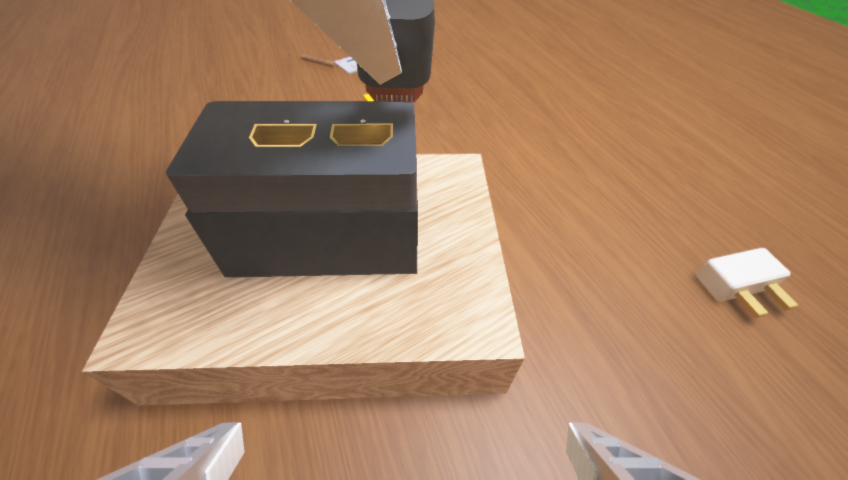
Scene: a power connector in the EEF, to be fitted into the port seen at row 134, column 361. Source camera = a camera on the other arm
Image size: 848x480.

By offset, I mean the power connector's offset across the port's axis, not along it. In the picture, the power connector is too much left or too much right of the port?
Too much right

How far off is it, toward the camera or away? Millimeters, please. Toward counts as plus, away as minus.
-13 mm

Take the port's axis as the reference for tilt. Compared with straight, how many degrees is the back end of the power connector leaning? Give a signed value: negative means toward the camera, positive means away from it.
-15°

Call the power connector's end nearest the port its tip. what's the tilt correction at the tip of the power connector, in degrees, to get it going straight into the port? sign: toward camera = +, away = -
+15°

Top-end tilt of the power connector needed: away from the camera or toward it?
The top end needs tilting 15° away from the camera.
